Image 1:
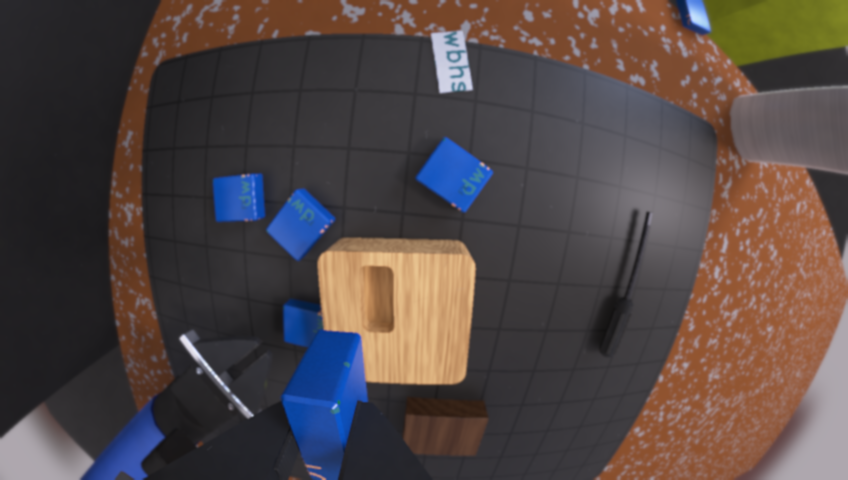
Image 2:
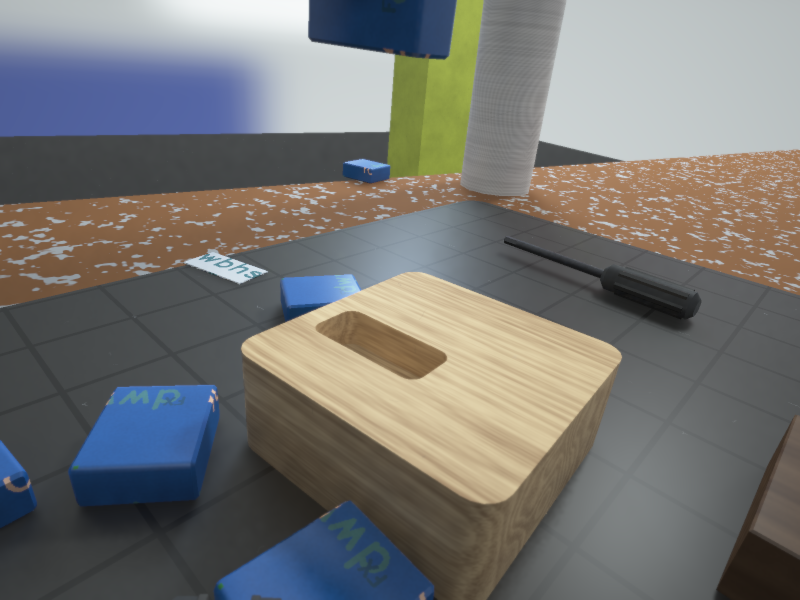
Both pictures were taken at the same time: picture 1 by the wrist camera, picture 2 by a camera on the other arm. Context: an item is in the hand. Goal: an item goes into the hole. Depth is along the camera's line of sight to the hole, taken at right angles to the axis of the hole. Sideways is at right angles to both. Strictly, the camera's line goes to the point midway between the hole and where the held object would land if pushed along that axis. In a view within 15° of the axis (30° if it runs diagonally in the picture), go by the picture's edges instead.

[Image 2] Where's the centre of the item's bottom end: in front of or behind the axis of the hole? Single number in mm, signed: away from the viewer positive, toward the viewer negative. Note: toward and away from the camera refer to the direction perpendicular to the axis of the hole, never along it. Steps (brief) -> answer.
Image 2: leading end at (375, 50), hole at (379, 341)
Image 1: leading end at (344, 376), hole at (376, 300)
Let g be the gap along the axis, d the offset away from image 2's camera, and s the offset to the right in image 2
s ≈ -6.2 mm
In image 2 it looks 73.4 mm out along the axis: 0.86 g + 0.52 d + 0.01 s = 73.4
In image 1 it looks 27.9 mm out along the axis: 0.43 g - 0.77 d + 0.47 s = 27.9
Solving: g = 81.9 mm, d = 5.7 mm
Answer: 5.7
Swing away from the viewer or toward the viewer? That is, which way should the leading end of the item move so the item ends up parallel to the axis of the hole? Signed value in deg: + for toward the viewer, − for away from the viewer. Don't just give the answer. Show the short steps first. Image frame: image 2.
If it were straight, the item would be seen about 90° from end-on
It's seen about 88° from end-on
Its rear end leans 90 - 88 = 2° toward the viewer, so its leading end points away from the viewer
Answer: 2
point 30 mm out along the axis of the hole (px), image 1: (368, 325)
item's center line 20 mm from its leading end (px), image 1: (330, 419)
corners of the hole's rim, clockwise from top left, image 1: (358, 265), (393, 266), (394, 333), (362, 331)
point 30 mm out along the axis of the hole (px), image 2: (385, 253)
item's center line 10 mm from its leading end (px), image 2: (379, 5)
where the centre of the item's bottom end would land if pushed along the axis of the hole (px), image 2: (360, 331)
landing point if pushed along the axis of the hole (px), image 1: (377, 287)
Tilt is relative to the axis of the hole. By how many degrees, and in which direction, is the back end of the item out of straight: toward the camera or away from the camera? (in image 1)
2°, away from the camera
